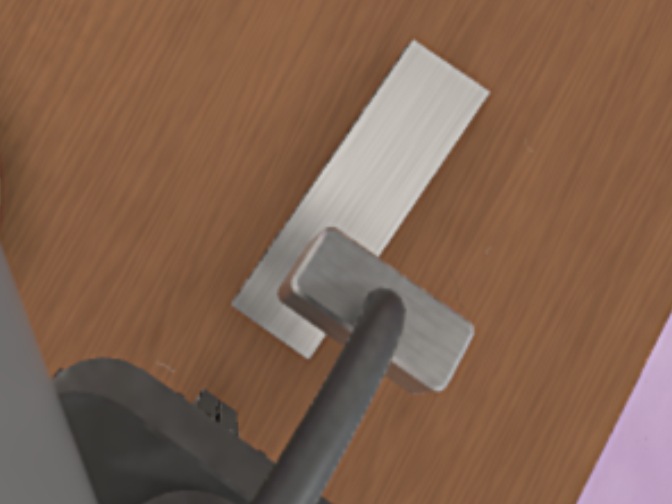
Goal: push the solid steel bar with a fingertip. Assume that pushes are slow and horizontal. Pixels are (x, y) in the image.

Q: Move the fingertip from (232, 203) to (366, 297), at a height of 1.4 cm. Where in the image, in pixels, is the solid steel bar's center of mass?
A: (359, 197)

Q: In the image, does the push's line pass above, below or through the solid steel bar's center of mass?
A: Below it

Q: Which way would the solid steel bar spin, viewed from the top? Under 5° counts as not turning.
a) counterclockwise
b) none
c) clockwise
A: a
